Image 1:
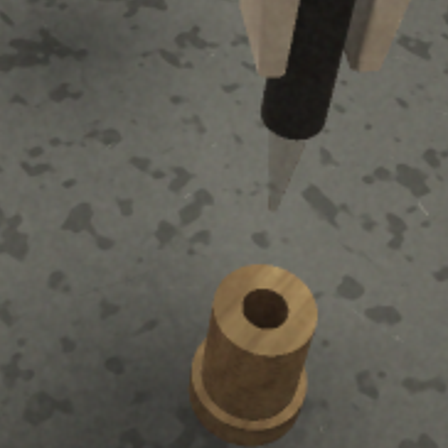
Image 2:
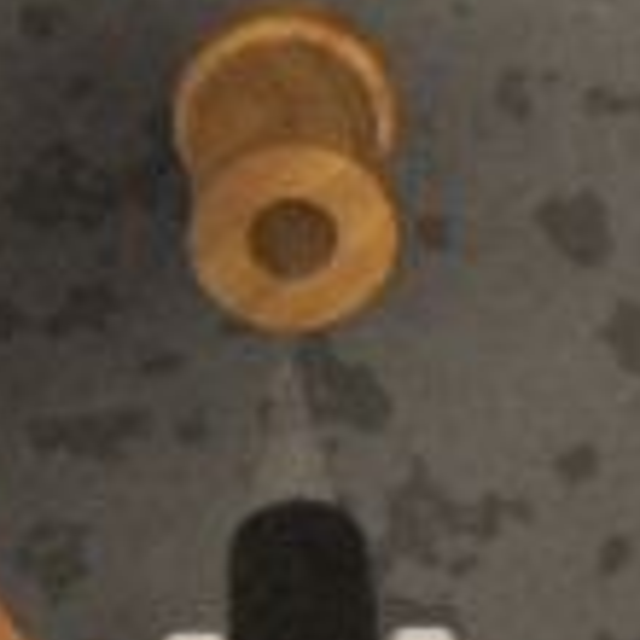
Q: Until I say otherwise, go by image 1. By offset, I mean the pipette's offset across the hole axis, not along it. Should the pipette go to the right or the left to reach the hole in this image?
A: The right
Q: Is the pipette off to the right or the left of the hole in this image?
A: The left
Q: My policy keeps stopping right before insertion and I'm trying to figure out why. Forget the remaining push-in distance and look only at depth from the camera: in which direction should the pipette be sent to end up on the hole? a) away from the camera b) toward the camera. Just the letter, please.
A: b
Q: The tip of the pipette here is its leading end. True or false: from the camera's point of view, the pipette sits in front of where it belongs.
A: False
